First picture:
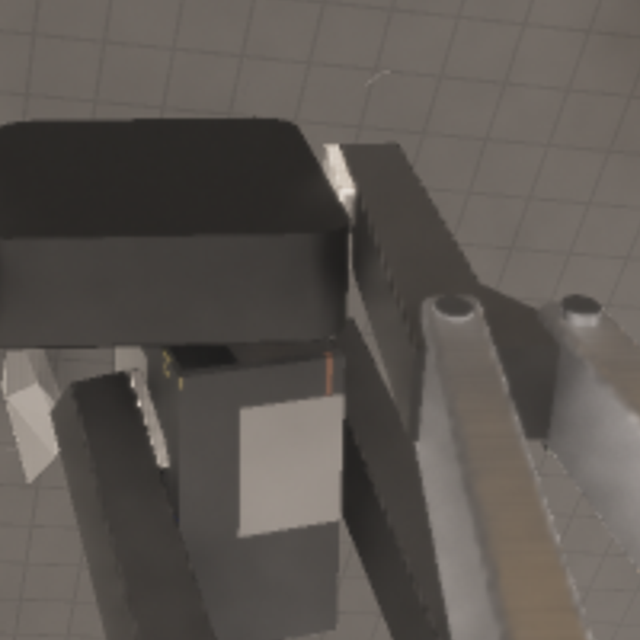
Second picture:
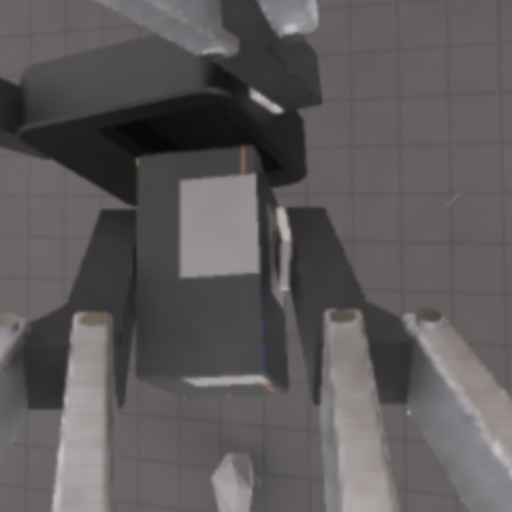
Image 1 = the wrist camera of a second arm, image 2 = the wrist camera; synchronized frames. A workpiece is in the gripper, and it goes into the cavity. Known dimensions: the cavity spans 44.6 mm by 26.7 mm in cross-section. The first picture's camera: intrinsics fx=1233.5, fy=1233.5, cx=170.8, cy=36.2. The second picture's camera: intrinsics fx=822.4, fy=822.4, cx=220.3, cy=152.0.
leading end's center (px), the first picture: [218, 301]
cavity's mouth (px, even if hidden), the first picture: [200, 262]
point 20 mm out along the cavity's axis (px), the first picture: [200, 378]
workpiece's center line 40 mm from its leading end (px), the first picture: [216, 522]
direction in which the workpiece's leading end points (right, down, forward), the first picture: [0.00, -0.98, -0.21]
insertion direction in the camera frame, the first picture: [0.00, -0.98, -0.19]
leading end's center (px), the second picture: [214, 181]
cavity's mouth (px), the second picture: [201, 155]
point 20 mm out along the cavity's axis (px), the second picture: [202, 233]
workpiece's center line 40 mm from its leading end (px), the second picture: [219, 352]
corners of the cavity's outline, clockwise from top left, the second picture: [106, 130], [214, 108], [284, 176], [191, 191]
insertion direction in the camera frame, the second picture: [-0.02, -0.92, 0.39]
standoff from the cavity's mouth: 7.2 mm
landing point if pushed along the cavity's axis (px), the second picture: [214, 154]
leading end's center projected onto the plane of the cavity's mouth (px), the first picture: [218, 260]
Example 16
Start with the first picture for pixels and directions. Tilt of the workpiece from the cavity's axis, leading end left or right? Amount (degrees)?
0 degrees
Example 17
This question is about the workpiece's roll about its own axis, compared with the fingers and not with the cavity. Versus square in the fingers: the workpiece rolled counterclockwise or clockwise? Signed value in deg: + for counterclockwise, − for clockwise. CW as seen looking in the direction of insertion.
12
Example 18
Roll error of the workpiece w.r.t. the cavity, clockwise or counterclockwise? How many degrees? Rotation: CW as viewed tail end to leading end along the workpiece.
clockwise, 13 degrees
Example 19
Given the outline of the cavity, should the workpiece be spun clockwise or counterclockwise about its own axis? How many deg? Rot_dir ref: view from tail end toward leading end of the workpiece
counterclockwise, 13 degrees
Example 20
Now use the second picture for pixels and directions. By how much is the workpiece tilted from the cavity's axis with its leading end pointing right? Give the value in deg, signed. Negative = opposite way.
-1
